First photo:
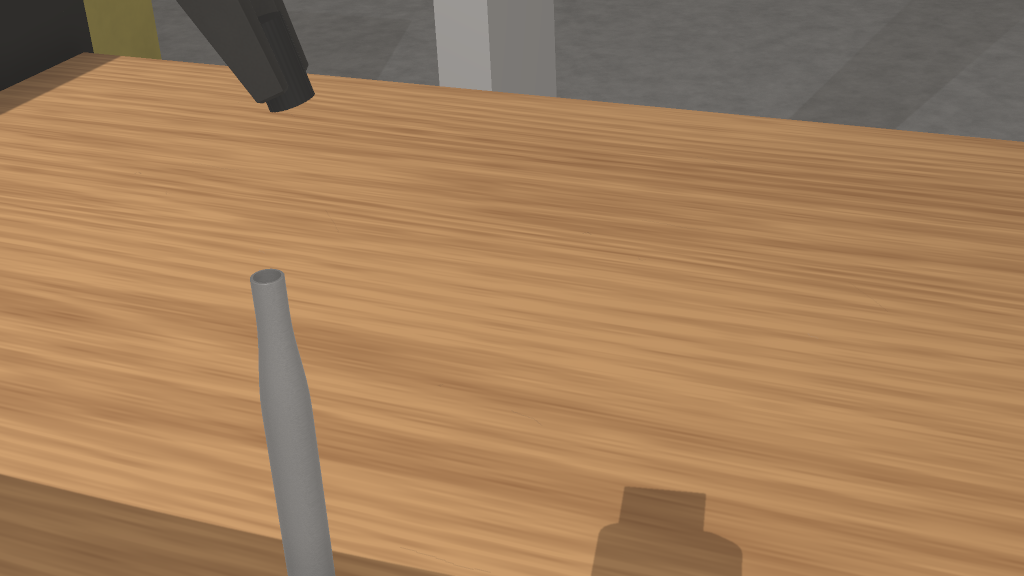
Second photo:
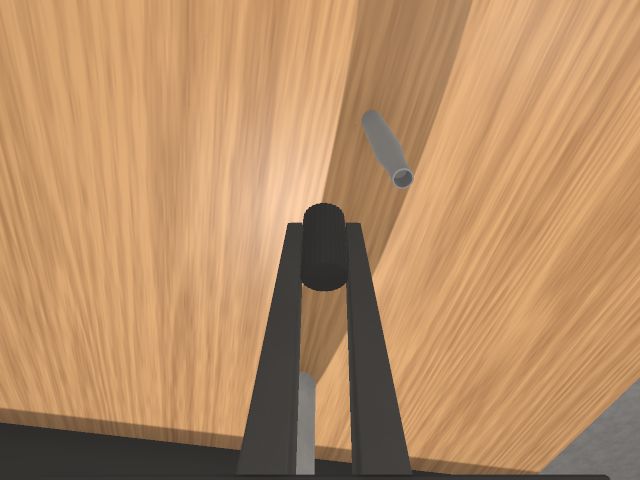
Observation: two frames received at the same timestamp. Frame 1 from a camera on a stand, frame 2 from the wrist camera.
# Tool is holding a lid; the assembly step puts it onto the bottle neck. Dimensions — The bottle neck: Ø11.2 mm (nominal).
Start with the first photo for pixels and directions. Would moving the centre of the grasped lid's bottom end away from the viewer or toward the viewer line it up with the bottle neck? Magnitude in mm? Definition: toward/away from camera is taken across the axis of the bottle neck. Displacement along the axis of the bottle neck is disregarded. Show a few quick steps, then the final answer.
The first photo: leading end at x=292, y=102, bottle neck at x=267, y=276
The second photo: leading end at x=323, y=218, bottle neck at x=403, y=178
Let g be the gap along the axis, d the offset away from the first photo's camera, and s the offset to the right in the first photo
s ≈ 15.9 mm
In the first photo it looks 56.3 mm out along the axis: 0.9 g + 0.44 d - 0.01 s = 56.3
In the second photo it looks -33.2 mm across the axis (right is positive): -0.98 d + 0.18 s = -33.2
Solving: g = 44.7 mm, d = 36.8 mm
=> 36.8 mm toward

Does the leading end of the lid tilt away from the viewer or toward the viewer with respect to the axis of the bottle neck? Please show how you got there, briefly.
If it were straight, the lid would be seen about 71° from end-on
It's seen about 77° from end-on
Its tail end leans 77 - 71 = 6° away from the viewer, so its leading end points toward the viewer
=> Toward

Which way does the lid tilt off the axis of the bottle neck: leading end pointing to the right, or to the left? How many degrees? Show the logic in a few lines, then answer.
Leading end at x=292, y=102
10 mm back along its center line: x=280, y=74
If it were straight, that would be at x=288, y=73
The difference has a component of 7.8 px to the left
At about 3.06 px/mm, that's 7.8 / 3.06 = 2.5 mm
Its tail end leans asin(2.5 / 10) = 14° that way, so its leading end points to the right
=> 14° right
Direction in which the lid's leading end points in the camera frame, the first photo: [0.31, 0.86, 0.40]
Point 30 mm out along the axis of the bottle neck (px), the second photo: x=416, y=204
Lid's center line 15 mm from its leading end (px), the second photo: x=324, y=246
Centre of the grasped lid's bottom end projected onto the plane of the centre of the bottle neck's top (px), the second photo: x=324, y=177
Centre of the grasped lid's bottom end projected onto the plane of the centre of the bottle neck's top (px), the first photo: x=308, y=223
